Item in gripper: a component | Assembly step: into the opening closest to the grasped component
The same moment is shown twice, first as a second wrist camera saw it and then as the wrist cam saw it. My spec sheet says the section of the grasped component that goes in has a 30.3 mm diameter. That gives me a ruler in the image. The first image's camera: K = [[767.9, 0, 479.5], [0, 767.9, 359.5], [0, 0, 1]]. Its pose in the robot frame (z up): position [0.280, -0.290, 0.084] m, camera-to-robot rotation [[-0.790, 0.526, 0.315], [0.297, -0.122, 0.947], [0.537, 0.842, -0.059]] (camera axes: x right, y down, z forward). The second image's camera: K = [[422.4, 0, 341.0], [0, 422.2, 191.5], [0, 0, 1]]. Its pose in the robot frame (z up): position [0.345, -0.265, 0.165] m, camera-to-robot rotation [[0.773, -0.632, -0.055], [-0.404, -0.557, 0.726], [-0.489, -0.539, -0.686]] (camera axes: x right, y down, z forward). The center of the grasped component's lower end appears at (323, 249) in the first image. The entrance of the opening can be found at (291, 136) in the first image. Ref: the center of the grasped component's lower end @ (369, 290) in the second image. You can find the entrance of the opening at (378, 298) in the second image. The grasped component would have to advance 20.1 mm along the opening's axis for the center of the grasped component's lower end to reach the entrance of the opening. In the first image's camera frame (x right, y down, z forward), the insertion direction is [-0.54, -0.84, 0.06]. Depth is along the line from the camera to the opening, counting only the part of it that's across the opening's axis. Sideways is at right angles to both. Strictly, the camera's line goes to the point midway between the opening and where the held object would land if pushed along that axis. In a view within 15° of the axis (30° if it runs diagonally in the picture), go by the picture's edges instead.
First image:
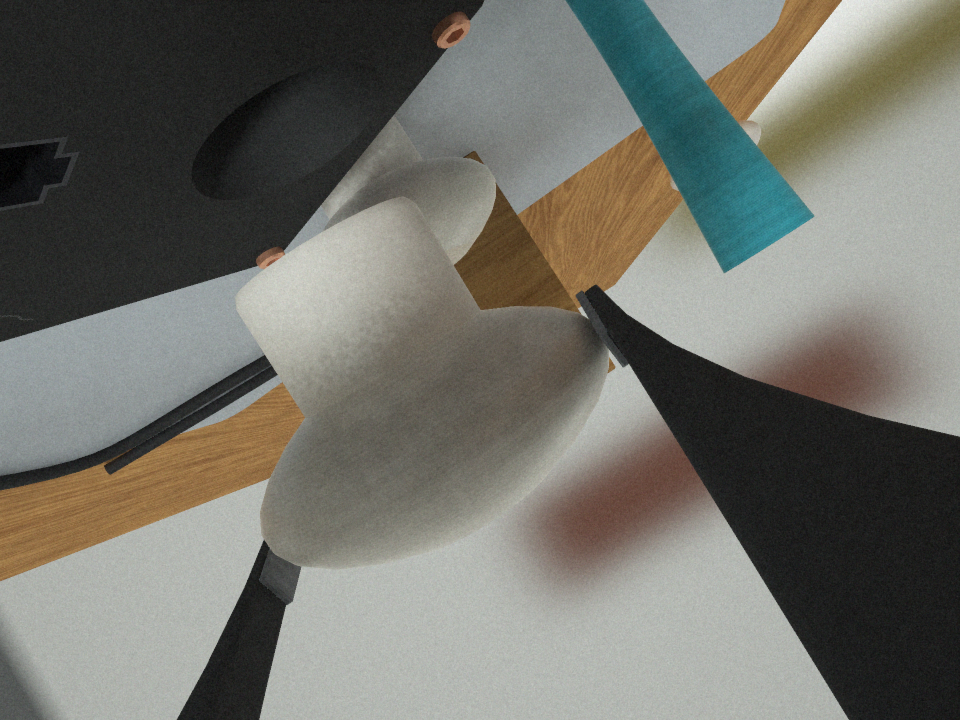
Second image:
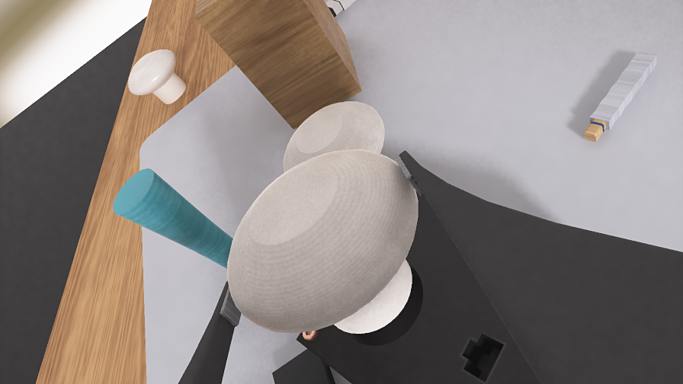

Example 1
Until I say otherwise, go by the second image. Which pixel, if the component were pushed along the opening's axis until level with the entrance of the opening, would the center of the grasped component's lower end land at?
(394, 312)
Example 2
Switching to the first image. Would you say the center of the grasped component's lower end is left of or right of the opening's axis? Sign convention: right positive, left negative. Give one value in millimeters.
-5.2
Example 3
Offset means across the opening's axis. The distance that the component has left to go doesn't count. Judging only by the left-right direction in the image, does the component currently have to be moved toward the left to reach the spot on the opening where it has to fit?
No
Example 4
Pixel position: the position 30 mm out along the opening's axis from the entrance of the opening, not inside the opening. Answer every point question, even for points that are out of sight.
(392, 295)
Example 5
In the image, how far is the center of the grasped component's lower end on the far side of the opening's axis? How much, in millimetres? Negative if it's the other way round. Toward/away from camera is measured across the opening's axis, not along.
-6.9
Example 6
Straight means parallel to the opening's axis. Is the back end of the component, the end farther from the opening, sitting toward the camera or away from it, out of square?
Away from it
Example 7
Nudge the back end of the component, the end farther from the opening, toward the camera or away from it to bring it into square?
Toward the camera
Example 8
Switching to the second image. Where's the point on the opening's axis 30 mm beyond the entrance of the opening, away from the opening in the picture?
(338, 263)
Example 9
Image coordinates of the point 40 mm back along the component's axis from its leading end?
(300, 211)
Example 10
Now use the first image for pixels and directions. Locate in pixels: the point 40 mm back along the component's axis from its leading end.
(464, 476)
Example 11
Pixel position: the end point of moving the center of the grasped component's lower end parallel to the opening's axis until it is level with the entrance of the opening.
(251, 136)
